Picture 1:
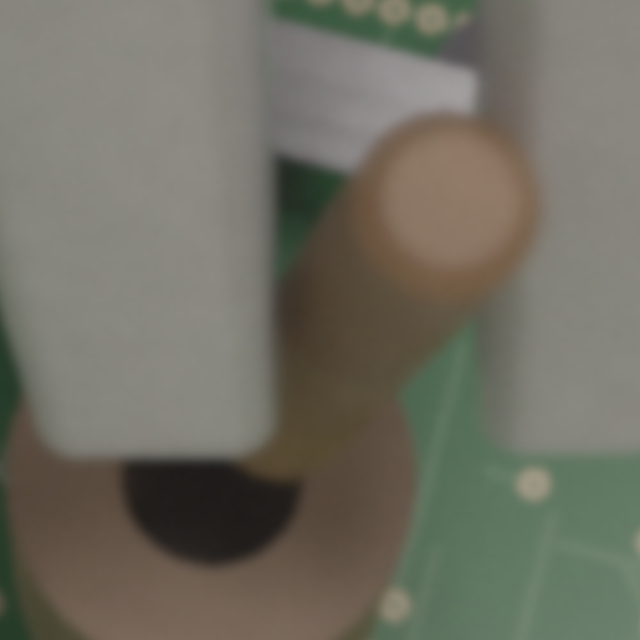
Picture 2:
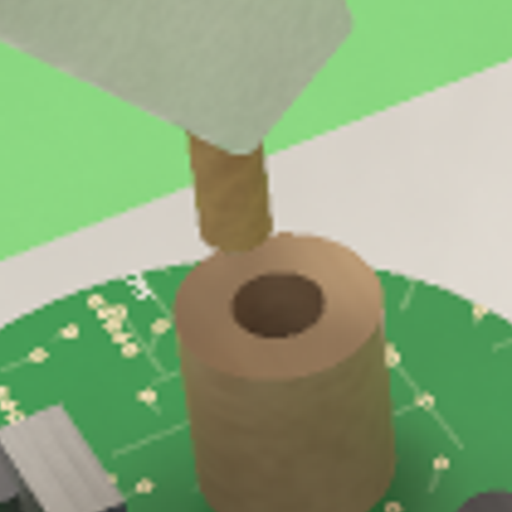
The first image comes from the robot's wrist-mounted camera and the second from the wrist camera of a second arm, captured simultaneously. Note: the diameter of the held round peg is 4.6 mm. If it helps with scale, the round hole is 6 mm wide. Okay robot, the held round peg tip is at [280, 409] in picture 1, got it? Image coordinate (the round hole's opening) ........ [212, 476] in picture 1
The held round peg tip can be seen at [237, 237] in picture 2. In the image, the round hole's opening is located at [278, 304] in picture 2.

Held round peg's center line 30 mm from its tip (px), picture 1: [431, 223]
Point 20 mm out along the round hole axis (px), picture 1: [229, 333]
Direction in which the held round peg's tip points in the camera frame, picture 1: [-0.14, 0.14, 0.98]
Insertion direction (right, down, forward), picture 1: [-0.05, 0.20, 0.98]
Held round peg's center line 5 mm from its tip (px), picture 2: [229, 173]
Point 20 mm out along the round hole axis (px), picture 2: [251, 67]
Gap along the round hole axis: 5.4 mm
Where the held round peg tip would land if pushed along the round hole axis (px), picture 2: [244, 298]
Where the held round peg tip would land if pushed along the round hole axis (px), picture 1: [273, 444]
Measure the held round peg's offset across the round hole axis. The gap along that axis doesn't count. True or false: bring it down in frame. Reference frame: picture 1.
True
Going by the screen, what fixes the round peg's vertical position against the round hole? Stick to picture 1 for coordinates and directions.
Bring it lower
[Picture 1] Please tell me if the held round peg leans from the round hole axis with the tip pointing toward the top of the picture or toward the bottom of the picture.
Up
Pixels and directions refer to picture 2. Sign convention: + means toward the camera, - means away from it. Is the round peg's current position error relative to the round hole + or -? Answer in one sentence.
The error is -.
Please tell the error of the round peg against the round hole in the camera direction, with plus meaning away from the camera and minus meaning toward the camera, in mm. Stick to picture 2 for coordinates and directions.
+0.9 mm
